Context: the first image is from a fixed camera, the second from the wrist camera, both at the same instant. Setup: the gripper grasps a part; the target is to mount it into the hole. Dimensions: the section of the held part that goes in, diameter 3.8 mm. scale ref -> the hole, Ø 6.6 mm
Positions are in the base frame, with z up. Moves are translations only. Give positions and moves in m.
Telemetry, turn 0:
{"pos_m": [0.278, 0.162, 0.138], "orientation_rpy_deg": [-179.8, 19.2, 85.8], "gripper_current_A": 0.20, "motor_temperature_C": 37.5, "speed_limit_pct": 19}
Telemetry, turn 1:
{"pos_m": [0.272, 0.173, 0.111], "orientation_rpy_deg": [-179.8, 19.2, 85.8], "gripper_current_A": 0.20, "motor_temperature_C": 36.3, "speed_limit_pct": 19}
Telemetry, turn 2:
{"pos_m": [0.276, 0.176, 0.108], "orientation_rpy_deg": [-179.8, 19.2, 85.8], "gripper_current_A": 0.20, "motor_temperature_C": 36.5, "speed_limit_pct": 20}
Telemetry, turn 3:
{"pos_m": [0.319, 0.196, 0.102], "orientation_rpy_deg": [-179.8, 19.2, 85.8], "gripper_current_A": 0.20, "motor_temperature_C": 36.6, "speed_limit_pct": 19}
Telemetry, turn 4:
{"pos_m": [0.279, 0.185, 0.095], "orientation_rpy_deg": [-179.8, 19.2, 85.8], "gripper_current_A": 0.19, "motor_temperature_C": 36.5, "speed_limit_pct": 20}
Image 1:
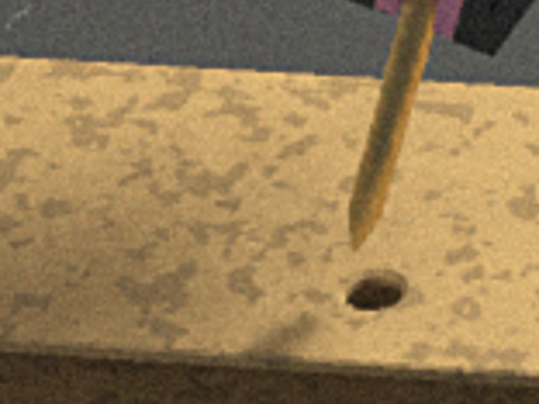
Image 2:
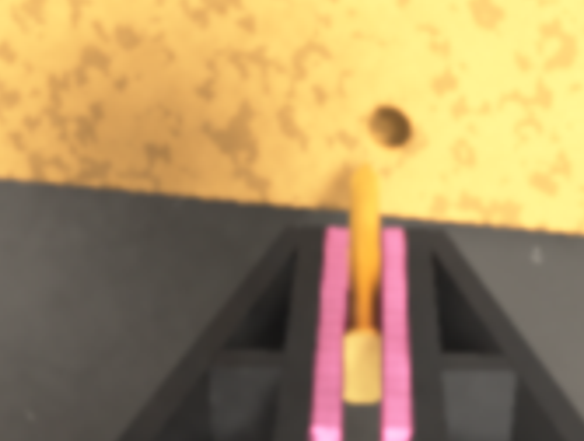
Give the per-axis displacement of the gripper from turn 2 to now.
[0.003, 0.009, -0.013]

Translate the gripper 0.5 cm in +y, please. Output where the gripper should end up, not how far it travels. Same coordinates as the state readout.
[0.279, 0.190, 0.095]
